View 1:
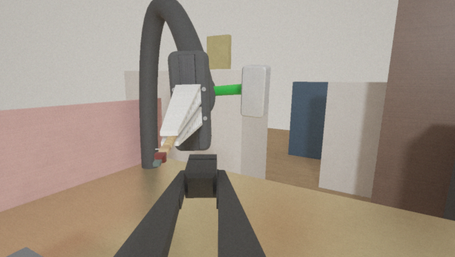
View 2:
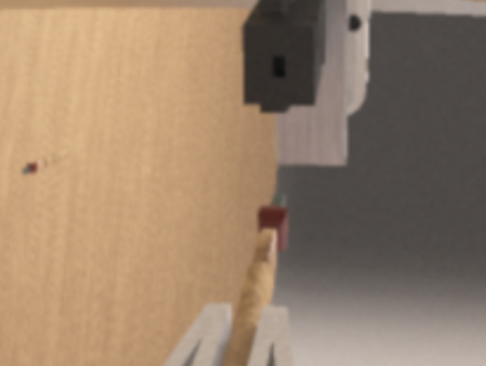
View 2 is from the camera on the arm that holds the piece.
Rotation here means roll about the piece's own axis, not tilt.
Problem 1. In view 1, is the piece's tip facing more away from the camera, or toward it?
Toward

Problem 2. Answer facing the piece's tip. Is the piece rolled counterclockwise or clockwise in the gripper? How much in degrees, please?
0°

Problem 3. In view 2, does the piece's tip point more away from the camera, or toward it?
Away
